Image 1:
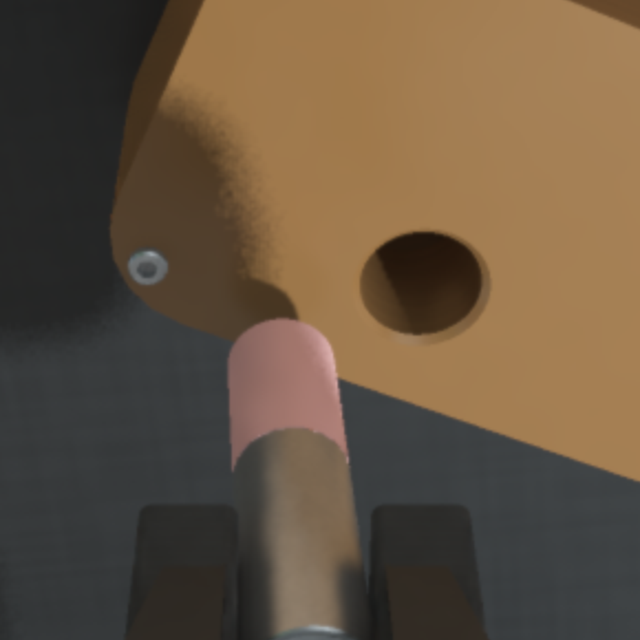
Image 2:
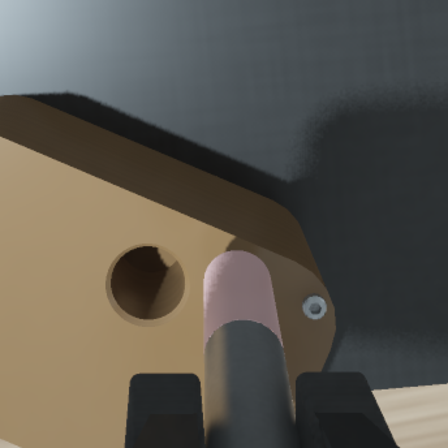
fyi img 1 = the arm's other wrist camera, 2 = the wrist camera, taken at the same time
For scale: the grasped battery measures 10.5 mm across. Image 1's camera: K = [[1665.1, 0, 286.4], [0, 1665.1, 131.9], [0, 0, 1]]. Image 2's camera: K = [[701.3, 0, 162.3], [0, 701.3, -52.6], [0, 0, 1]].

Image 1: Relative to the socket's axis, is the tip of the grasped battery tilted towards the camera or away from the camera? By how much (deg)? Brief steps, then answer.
Tip at (280, 362)
30 mm back along its center line: (299, 561)
If it were straight, that would be at (285, 574)
The difference has a component of 11.2 px towards the camera
At about 9.22 px/mm, that's 11.2 / 9.22 = 1.2 mm
Its tail end leans asin(1.2 / 30) = 2° that way, so its tip points away from the camera
So: 2° away
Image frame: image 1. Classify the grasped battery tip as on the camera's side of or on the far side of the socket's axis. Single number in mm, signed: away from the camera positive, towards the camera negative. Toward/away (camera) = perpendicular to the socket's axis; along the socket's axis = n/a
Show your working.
Image 1: tip at (280, 362), socket at (421, 288)
Image 2: tip at (237, 281), socket at (147, 285)
Let g be the gap along the axis, d the offset away from image 1's camera, and s the offset to the right in image 1
s ≈ -14.7 mm
In image 1 it looks 5.1 mm out along the axis: 0.55 g + 0.83 d + 0.07 s = 5.1
In image 2 it looks -1.7 mm out along the axis: 0.46 g - 0.88 d + 0.16 s = -1.7
Solving: g = 6.9 mm, d = 2.8 mm
So: 2.8
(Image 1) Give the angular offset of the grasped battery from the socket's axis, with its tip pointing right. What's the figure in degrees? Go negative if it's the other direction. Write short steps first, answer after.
Tip at (280, 362)
30 mm back along its center line: (299, 561)
If it were straight, that would be at (285, 574)
The difference has a component of 15.0 px right
At about 12.04 px/mm, that's 15.0 / 12.04 = 1.2 mm
Its tail end leans asin(1.2 / 30) = 2° that way, so its tip points left
So: -2
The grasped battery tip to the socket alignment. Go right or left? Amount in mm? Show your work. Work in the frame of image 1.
Tip at (280, 362), socket at (421, 288)
Gap along the axis ≈ 6.8 mm
Pushed straight in, it lands at (279, 323)
Its miss has a component of 144.1 px left
Scale that way ≈ 9.79 px/mm
Offset = 144.1 / 9.79 = 14.7 mm
So: 14.7 mm right
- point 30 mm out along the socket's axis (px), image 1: (452, 480)
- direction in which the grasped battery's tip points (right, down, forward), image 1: [-0.05, -0.43, 0.90]
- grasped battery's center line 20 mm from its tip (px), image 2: (244, 365)
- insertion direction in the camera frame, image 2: [0.02, -0.02, 1.00]
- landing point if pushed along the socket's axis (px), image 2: (233, 261)
